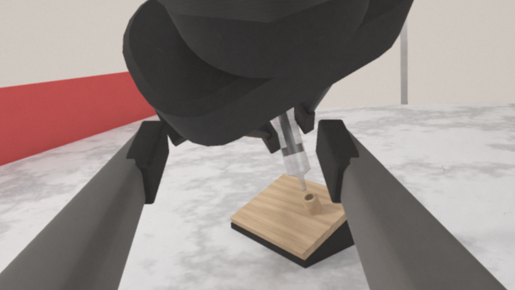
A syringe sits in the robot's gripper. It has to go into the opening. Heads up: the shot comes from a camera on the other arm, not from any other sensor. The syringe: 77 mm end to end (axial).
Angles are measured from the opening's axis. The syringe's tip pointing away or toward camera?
toward

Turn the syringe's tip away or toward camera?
away

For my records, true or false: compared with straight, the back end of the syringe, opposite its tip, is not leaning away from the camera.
False

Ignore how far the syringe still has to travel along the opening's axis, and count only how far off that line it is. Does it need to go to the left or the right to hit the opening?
right

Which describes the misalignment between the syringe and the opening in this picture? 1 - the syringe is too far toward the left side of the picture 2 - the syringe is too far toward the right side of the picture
1
